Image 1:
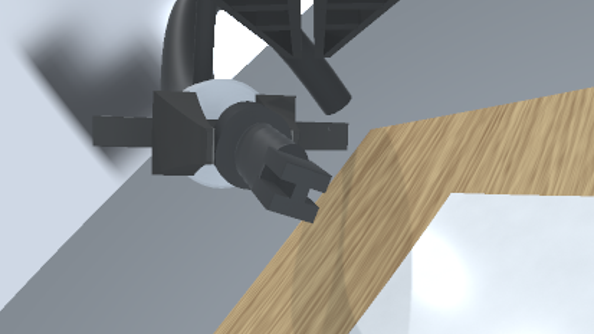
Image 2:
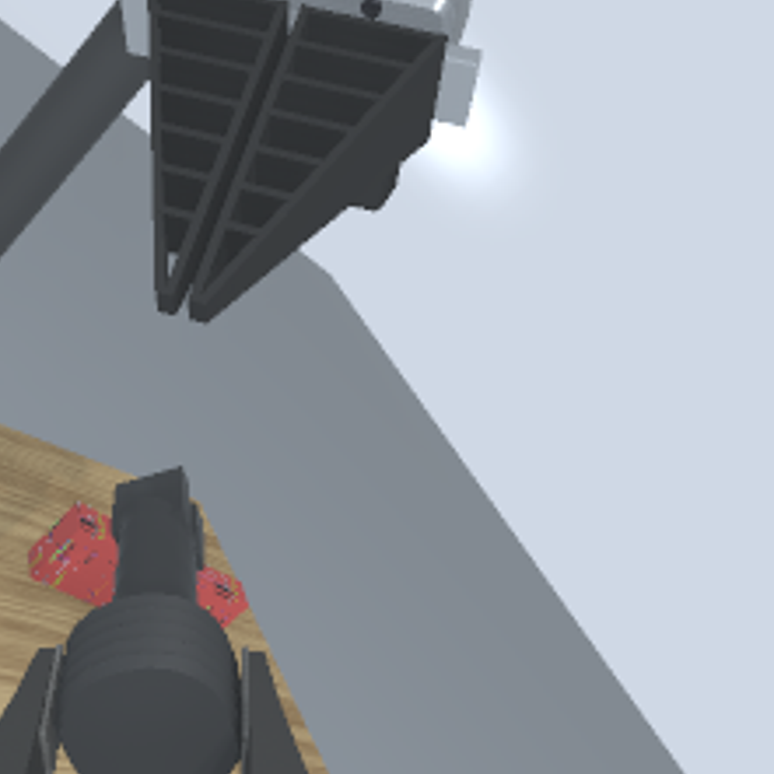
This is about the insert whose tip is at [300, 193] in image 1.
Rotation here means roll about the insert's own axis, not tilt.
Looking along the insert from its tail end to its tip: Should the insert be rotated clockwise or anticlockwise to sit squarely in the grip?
clockwise

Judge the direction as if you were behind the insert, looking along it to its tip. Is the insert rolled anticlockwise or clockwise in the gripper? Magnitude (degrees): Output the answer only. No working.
anticlockwise, 19°

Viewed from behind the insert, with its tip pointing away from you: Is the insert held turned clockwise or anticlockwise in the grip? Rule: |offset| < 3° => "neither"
anticlockwise

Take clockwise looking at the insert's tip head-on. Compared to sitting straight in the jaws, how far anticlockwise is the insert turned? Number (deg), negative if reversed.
-19
